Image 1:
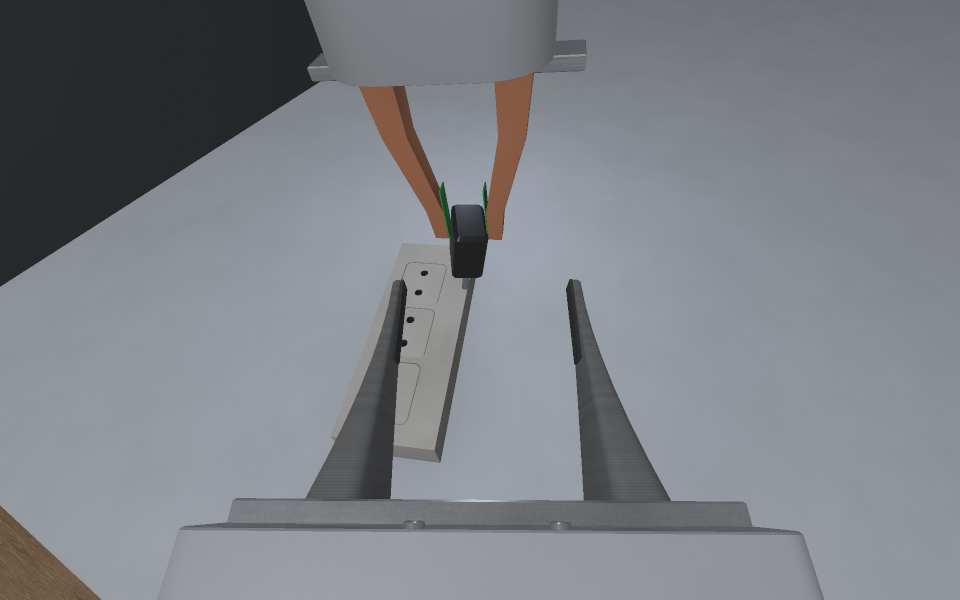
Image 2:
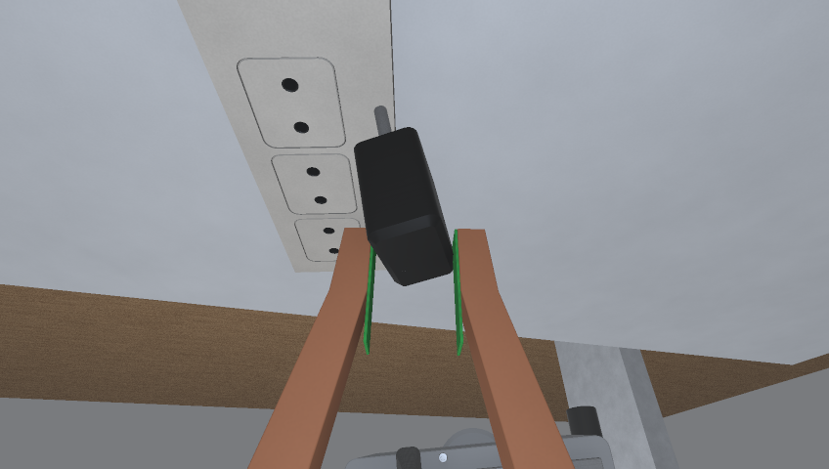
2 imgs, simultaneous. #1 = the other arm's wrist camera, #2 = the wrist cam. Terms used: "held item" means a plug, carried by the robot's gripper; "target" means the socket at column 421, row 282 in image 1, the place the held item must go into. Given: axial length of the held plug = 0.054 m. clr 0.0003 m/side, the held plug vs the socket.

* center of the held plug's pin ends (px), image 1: [463, 277]
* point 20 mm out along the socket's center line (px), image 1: [416, 264]

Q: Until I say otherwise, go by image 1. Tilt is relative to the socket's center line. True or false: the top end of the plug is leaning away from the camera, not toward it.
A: False

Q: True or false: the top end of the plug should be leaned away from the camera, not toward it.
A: True
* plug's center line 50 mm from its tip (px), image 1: [469, 225]

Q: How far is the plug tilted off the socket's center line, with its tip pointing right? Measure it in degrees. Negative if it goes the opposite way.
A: -8.1

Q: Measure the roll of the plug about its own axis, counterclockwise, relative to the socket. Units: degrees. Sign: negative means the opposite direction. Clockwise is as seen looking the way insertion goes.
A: +14.3
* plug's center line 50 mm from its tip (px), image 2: [414, 247]

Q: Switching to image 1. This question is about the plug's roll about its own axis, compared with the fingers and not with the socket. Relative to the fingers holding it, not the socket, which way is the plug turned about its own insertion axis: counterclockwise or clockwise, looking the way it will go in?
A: Counterclockwise

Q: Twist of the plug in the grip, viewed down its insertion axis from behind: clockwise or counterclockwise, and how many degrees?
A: Counterclockwise 14.3°
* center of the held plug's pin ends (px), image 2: [388, 129]

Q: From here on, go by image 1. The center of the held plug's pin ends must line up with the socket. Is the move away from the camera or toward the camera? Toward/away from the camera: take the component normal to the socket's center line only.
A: away

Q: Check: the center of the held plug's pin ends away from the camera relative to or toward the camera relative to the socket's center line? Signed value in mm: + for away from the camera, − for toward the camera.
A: -13
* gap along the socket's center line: 11 mm
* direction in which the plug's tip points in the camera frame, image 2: [-0.18, -0.81, 0.56]
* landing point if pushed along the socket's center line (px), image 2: [388, 108]
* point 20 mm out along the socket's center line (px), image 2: [288, 146]
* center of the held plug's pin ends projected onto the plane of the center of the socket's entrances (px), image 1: [465, 287]
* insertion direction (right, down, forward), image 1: [0.05, 0.61, 0.79]
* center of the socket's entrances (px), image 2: [296, 107]
